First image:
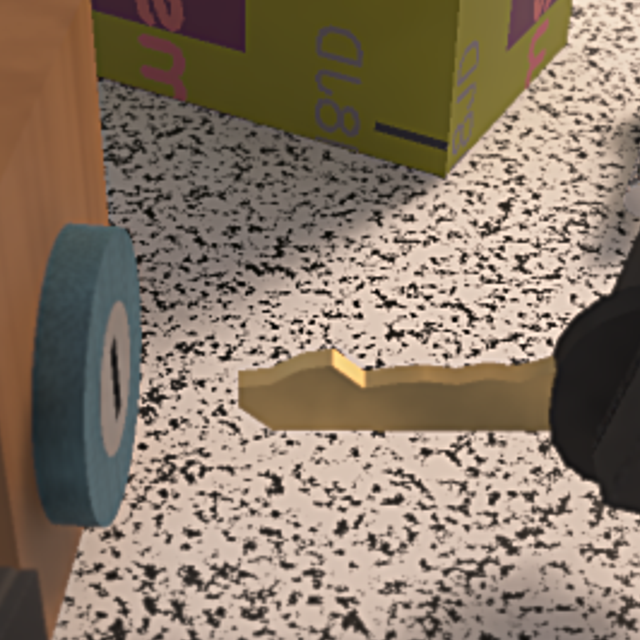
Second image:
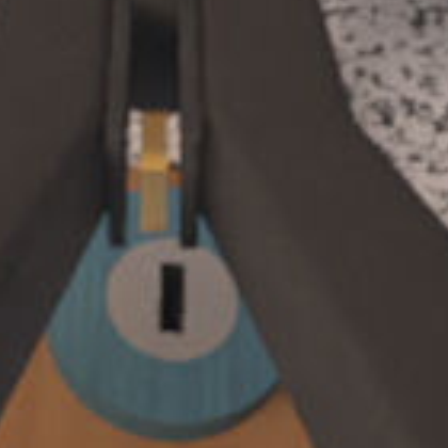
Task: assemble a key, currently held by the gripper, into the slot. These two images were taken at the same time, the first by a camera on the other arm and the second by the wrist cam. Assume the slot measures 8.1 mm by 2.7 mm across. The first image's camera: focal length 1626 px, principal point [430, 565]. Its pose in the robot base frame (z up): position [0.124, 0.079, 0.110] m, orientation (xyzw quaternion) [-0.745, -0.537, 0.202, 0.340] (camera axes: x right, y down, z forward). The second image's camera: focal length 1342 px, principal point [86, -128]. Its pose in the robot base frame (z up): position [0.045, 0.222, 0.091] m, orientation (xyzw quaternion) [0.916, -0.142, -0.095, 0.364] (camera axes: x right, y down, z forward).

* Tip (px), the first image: [238, 389]
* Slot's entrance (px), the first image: [115, 379]
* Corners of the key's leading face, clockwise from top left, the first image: [238, 370], [239, 390], [238, 407], [237, 387]
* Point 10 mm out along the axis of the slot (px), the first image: [227, 387]
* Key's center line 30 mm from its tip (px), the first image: [563, 391]
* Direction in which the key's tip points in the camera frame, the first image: [-1.00, 0.00, -0.05]
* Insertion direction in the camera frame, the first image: [-1.00, -0.07, -0.02]
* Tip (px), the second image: [153, 221]
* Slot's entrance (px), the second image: [172, 297]
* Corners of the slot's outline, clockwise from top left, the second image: [160, 261], [185, 264], [184, 334], [157, 332]
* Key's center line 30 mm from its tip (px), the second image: [155, 39]
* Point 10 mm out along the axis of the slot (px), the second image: [181, 248]
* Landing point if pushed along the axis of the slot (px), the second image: [145, 274]
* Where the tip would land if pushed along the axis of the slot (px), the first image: [122, 380]
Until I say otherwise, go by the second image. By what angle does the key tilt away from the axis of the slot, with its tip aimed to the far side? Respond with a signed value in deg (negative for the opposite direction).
2
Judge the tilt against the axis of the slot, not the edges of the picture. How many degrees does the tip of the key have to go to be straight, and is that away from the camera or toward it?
2°, toward the camera
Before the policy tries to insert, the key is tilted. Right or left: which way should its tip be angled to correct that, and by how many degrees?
Left, 4 degrees
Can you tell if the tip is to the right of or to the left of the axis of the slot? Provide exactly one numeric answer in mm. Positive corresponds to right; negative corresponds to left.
-3
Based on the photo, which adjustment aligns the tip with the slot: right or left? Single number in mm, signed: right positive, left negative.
3
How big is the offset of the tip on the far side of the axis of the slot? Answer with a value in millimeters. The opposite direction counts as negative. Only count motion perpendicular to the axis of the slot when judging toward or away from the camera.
2
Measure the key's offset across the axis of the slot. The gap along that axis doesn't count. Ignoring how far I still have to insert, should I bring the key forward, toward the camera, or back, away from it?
I should bring it forward.
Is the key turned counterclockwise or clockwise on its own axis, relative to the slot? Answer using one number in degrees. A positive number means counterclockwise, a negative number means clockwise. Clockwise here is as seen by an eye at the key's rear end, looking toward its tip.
2
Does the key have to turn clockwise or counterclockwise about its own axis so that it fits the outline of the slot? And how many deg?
Clockwise, 2°
